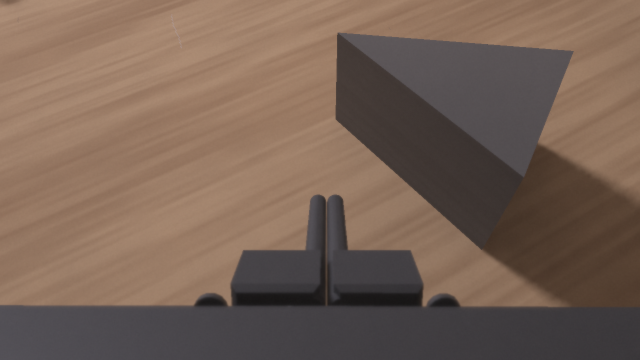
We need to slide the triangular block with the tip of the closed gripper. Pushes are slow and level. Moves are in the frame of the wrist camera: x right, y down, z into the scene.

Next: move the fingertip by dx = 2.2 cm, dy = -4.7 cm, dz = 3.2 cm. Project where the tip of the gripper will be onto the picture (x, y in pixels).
[393, 75]

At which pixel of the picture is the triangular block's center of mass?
[458, 127]

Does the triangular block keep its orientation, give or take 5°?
No

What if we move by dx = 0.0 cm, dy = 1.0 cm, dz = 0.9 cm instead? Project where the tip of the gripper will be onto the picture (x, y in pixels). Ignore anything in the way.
[326, 265]
